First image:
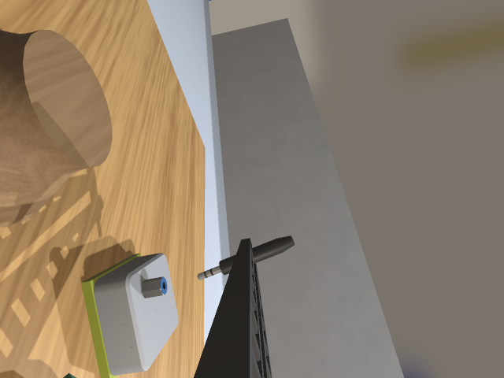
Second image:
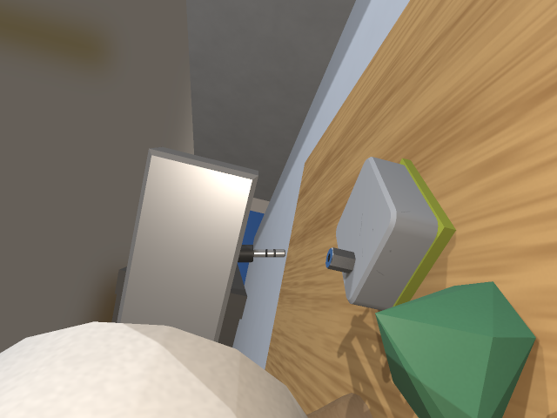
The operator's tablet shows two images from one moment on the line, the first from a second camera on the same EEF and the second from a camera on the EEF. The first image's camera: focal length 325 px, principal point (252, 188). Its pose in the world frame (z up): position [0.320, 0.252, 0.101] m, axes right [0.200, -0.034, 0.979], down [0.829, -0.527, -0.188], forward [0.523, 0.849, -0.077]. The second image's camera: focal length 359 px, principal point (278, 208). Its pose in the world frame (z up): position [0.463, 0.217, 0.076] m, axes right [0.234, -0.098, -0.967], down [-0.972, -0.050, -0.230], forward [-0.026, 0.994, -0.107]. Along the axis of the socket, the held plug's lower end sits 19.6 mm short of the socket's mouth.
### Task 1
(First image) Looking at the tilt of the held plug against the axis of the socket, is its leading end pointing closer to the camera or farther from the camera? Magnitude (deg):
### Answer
8° farther
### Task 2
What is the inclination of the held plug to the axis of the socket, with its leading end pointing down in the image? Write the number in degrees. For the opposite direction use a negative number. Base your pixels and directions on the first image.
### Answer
11
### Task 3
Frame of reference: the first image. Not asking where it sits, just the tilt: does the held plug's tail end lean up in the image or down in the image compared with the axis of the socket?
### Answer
Up
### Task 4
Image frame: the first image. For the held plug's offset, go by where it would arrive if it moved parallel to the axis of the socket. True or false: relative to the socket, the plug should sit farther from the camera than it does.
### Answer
True
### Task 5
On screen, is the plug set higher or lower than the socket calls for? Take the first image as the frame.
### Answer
higher
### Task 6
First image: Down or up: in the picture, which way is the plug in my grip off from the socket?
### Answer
up
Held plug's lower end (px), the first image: (198, 277)
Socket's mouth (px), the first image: (163, 285)
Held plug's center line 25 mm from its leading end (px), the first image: (241, 260)
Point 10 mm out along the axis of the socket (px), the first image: (182, 282)
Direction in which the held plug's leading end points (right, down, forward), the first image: [-0.91, 0.39, 0.17]
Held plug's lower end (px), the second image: (285, 253)
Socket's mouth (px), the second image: (329, 257)
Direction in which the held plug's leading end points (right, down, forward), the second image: [1.00, 0.00, 0.06]
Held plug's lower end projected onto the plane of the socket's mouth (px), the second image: (328, 262)
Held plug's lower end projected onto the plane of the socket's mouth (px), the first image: (162, 283)
